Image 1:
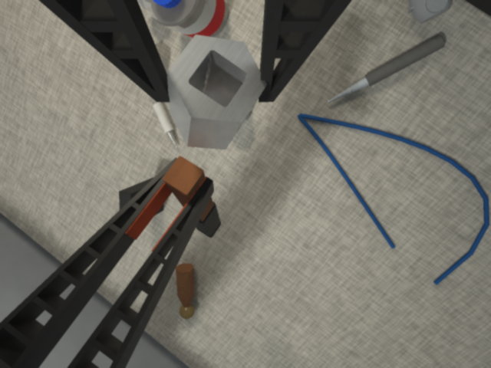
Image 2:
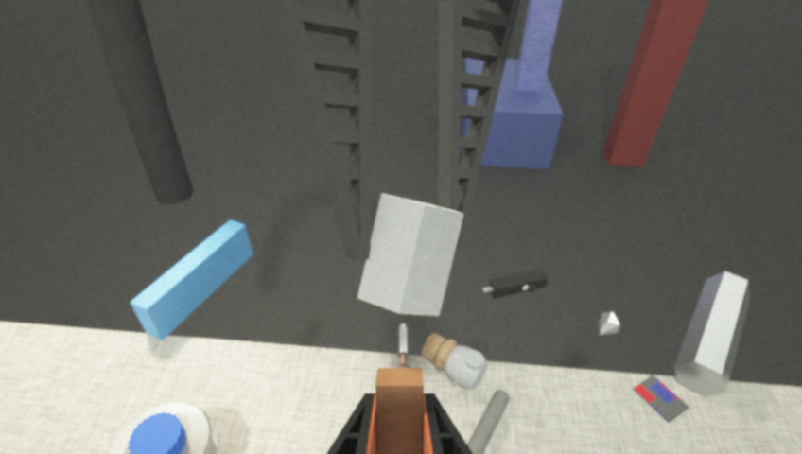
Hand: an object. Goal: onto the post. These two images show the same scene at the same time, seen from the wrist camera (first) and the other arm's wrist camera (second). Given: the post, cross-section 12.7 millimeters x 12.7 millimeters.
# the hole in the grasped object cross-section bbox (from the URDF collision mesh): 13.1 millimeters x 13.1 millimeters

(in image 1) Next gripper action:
Tilt the object's back end 7° to the left and 11° away from the viewer, pivoting on its leading end. Shift the object 1.63 cm to the left and 1.41 cm toward the viewer. Then guide it straight on.
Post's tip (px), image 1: [183, 174]
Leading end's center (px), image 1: [208, 116]
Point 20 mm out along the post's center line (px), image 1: [174, 157]
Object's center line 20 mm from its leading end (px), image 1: [213, 95]
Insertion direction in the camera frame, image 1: [-0.03, 0.29, 0.96]
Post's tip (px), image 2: [399, 376]
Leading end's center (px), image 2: [397, 301]
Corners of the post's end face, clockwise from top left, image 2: [377, 367], [421, 367], [423, 385], [375, 385]
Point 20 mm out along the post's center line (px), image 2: [399, 304]
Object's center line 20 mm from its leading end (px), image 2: [412, 240]
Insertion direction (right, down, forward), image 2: [0.00, 1.00, 0.06]
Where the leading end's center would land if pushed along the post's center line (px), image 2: [397, 350]
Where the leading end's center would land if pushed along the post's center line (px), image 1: [211, 134]
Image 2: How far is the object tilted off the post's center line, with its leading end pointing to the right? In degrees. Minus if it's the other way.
-13
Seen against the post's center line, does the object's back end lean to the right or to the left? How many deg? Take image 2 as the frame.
13° right
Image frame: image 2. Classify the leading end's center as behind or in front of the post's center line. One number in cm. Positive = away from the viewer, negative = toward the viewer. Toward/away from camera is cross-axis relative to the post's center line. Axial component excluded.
+2.15
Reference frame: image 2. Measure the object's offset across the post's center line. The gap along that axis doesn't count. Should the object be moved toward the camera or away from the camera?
toward the camera
